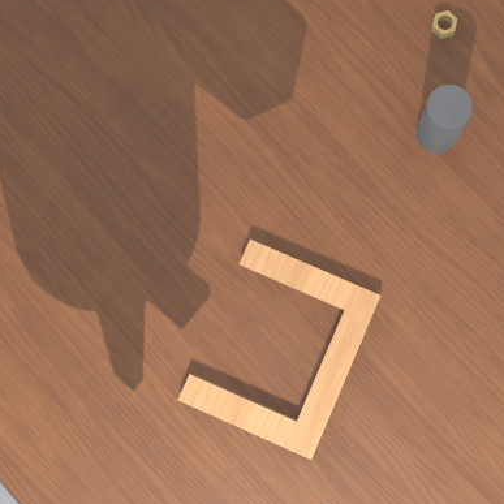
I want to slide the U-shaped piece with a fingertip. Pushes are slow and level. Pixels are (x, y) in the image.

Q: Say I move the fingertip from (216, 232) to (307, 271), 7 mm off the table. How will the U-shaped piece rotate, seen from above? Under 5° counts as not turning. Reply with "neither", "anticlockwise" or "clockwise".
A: clockwise
